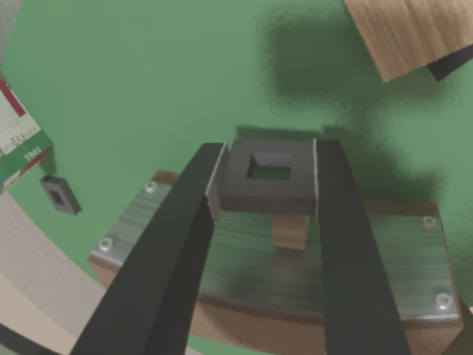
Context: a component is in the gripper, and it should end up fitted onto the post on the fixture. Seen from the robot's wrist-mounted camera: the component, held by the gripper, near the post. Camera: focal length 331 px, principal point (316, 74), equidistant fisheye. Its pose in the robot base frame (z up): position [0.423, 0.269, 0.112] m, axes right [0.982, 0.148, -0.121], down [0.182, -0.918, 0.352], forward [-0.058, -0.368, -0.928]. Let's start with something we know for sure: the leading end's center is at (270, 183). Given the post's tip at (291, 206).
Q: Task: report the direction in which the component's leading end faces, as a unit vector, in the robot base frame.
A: [0.10, -0.99, -0.03]
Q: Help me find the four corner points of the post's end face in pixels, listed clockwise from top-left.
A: (282, 197), (303, 200), (300, 215), (277, 212)
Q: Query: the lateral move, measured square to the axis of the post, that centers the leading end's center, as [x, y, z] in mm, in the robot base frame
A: [5.9, 0.7, -2.1]
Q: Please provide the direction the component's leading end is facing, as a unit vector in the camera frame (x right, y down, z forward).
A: [-0.04, 0.92, 0.39]
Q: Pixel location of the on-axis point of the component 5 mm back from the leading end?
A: (270, 171)
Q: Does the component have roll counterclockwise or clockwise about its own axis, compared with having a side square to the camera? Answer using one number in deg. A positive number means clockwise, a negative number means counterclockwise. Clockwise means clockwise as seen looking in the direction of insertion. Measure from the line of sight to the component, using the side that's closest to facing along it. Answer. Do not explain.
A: 6.8
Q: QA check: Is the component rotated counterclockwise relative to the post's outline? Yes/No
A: Yes
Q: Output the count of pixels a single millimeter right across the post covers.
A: 3.0
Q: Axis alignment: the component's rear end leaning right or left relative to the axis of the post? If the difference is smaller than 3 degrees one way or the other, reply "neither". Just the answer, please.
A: neither
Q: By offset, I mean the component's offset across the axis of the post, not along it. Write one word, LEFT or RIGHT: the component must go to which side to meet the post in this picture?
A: RIGHT
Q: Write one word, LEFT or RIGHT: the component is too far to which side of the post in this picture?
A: LEFT
